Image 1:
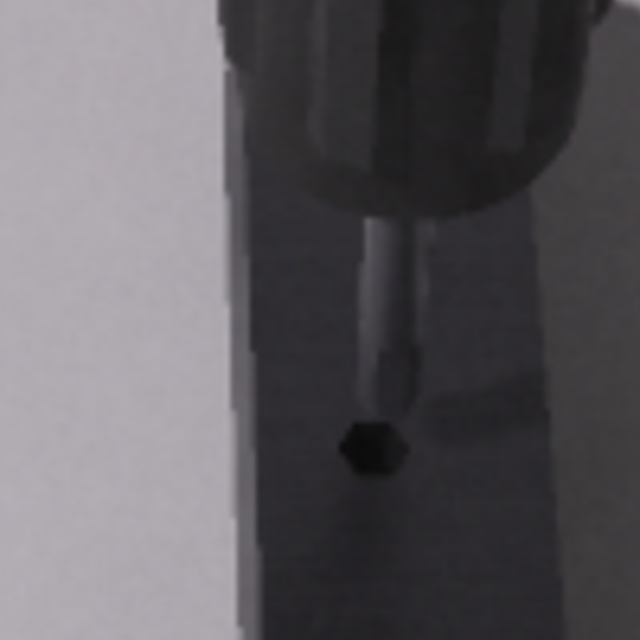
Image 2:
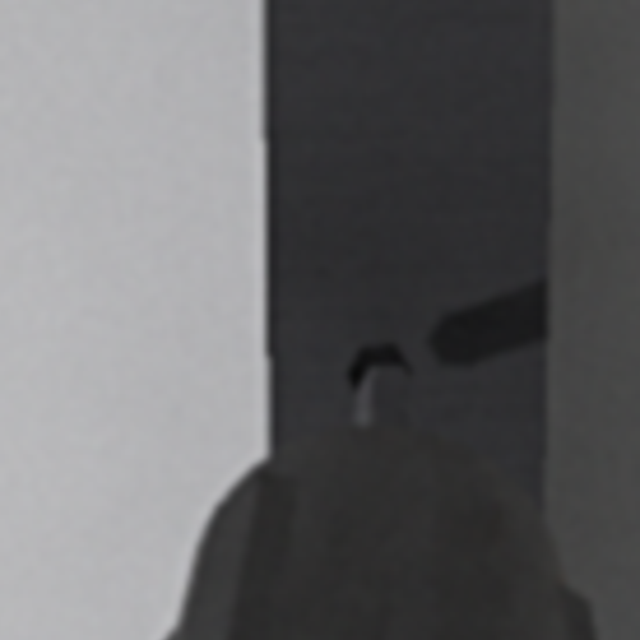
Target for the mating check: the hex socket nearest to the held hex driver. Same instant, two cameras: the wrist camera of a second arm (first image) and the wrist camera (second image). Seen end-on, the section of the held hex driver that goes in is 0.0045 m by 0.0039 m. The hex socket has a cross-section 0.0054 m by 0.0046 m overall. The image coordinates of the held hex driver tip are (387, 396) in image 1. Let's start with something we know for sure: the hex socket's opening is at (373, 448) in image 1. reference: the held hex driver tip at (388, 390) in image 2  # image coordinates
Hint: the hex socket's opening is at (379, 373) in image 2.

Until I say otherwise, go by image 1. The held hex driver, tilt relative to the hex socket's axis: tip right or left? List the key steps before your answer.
Tip at (387, 396)
30 mm back along its center line: (402, 168)
If it were straight, that would be at (433, 152)
The difference has a component of 26.8 px left
At about 15.26 px/mm, that's 26.8 / 15.26 = 1.8 mm
Its tail end leans asin(1.8 / 30) = 3° that way, so its tip points right
So: Right

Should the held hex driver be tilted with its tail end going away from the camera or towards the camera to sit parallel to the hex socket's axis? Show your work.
Tip at (387, 396)
30 mm back along its center line: (402, 168)
If it were straight, that would be at (433, 152)
The difference has a component of 20.4 px towards the camera
At about 12.21 px/mm, that's 20.4 / 12.21 = 1.7 mm
Its tail end leans asin(1.7 / 30) = 3° that way, so its tip points away from the camera
So: Away

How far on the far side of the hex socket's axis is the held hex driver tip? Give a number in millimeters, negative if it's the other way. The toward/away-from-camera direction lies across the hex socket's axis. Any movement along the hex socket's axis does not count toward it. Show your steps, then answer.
Image 1: tip at (387, 396), hex socket at (373, 448)
Image 2: tip at (388, 390), hex socket at (379, 373)
Let g be the gap along the axis, d the offset away from image 1's camera, and s the offset to the right in image 1
s ≈ 0.2 mm
In image 1 it looks 3.9 mm out along the axis: 0.54 g + 0.84 d = 3.9
In image 2 it looks 1.4 mm out along the axis: 0.26 g - 0.9 d + 0.36 s = 1.4
Solving: g = 6.6 mm, d = 0.4 mm
So: +0.4

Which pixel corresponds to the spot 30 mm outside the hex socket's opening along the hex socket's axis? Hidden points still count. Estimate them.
(418, 213)

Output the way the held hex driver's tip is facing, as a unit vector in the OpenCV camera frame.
[0.09, 0.51, 0.85]

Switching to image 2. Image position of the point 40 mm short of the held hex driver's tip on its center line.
(377, 599)

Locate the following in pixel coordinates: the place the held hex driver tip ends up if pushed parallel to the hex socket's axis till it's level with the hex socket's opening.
(383, 368)

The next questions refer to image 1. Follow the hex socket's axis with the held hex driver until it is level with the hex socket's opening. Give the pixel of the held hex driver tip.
(378, 444)

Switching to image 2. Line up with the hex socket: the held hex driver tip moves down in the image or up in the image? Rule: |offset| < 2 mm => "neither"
neither
